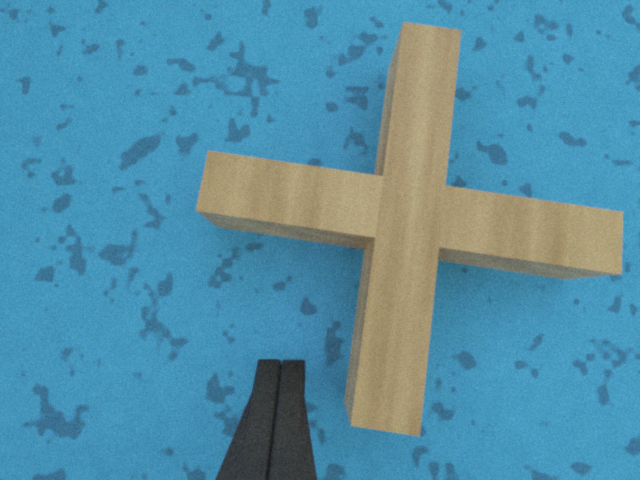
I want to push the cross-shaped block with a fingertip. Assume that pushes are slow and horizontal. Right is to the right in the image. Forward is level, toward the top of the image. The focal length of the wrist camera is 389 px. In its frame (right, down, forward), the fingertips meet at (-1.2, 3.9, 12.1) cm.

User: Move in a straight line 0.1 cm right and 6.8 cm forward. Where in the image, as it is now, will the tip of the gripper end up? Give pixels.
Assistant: (286, 159)

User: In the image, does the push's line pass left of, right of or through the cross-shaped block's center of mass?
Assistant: Left of it

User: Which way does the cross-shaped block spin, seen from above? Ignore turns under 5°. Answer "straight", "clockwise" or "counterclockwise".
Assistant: clockwise
